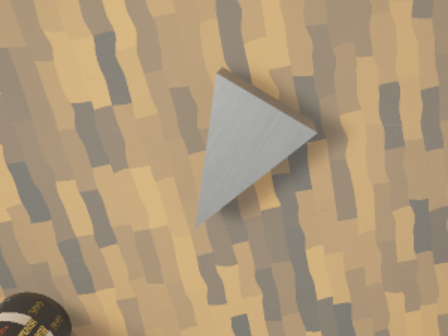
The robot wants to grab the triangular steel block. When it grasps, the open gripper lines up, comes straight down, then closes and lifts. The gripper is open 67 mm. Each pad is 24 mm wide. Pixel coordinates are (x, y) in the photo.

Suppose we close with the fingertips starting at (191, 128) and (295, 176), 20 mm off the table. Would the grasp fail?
No
